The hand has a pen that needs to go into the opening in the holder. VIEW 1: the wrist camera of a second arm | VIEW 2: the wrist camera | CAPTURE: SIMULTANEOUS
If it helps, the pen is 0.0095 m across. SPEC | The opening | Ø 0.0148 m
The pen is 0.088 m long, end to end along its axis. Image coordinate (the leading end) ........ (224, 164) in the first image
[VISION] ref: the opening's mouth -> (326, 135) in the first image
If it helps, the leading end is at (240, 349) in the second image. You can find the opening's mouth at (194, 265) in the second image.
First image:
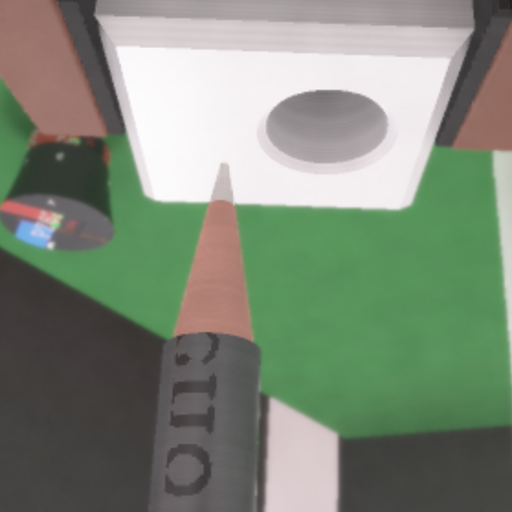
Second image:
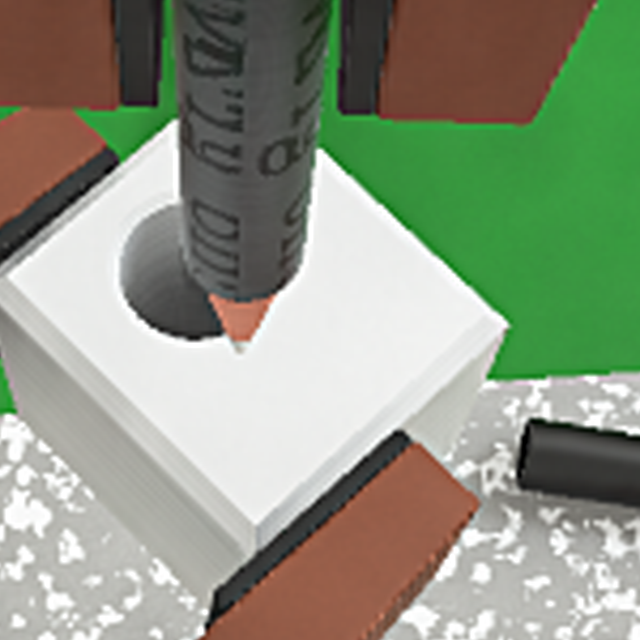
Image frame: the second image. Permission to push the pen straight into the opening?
No. Move the pen 4 mm left and 12 mm to the far side. Then guide it straight in.
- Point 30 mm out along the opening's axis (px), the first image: (324, 375)
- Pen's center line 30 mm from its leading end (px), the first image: (207, 436)
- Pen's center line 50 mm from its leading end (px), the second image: (250, 45)
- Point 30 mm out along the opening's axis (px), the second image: (193, 106)
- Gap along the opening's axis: 8 mm
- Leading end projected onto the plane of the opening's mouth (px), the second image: (238, 382)
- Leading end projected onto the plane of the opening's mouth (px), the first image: (228, 104)
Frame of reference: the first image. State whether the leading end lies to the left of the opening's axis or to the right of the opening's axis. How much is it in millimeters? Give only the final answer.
Left, 12 mm
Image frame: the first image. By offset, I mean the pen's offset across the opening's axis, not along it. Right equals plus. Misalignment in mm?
-12 mm
